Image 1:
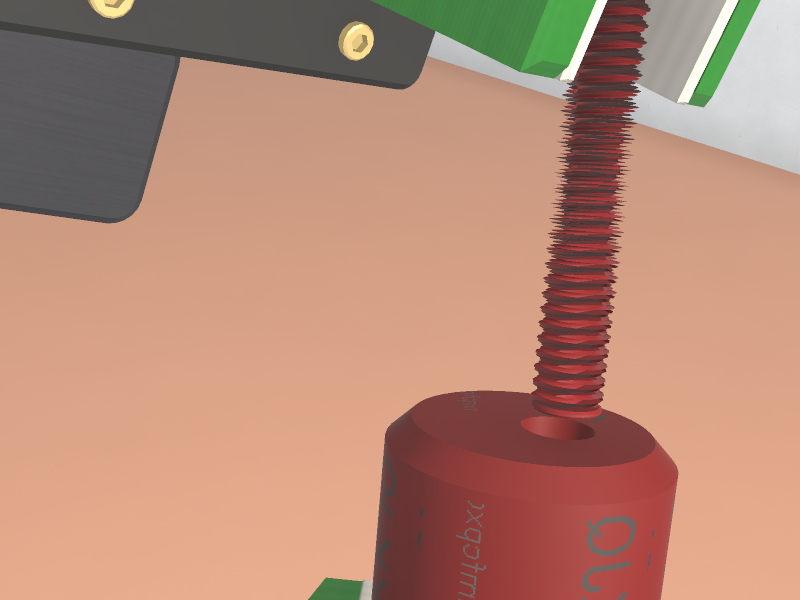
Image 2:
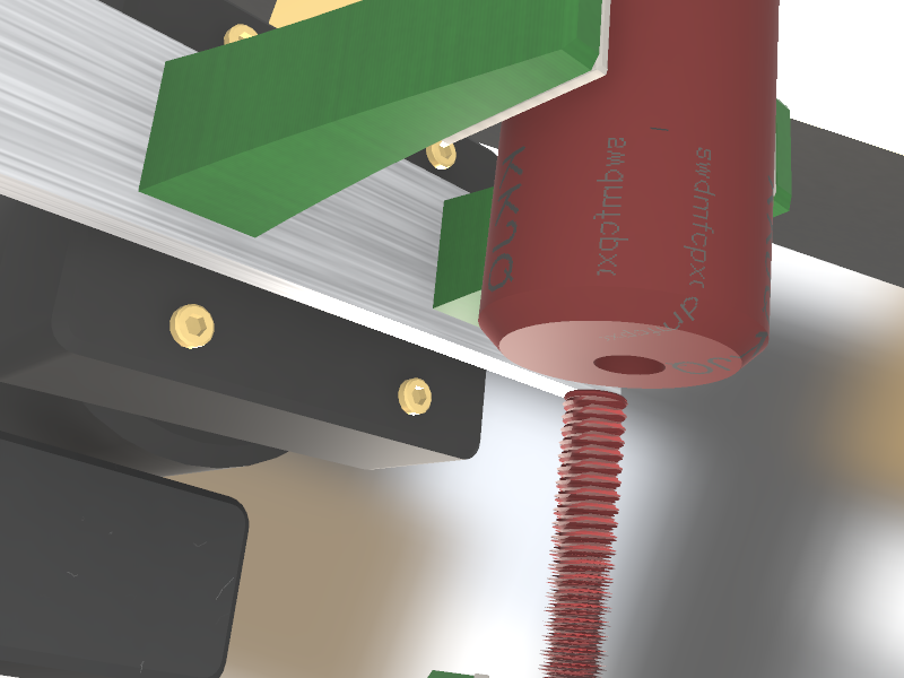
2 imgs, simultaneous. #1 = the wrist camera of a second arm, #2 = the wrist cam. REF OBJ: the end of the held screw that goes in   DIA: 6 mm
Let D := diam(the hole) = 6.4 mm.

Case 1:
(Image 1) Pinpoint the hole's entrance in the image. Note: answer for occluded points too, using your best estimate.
(558, 427)

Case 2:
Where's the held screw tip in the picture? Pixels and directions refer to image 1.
(565, 409)

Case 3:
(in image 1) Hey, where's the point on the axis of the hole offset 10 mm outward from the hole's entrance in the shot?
(571, 314)

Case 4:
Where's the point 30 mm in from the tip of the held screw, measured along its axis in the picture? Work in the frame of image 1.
(608, 32)

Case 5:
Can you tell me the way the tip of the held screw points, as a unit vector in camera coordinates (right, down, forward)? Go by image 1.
[-0.08, 0.98, 0.16]

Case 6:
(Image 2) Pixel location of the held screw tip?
(595, 396)

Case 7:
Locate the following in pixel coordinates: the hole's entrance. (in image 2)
(629, 365)

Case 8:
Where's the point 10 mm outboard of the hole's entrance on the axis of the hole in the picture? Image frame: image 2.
(621, 475)

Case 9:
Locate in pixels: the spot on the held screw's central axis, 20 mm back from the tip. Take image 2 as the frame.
(576, 621)

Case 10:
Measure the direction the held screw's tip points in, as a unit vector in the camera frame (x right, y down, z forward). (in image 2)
[0.12, -0.95, 0.28]

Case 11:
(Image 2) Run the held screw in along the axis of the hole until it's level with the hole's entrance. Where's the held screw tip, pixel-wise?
(598, 368)

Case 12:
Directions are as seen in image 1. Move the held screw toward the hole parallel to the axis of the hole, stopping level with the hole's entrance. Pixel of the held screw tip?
(561, 440)

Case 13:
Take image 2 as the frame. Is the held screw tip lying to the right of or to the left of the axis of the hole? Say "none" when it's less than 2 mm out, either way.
Left

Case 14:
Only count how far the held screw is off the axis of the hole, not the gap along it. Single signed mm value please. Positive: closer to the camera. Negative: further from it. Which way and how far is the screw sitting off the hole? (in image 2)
-2.1

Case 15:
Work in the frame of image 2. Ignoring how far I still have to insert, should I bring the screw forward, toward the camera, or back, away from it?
I should bring it forward.
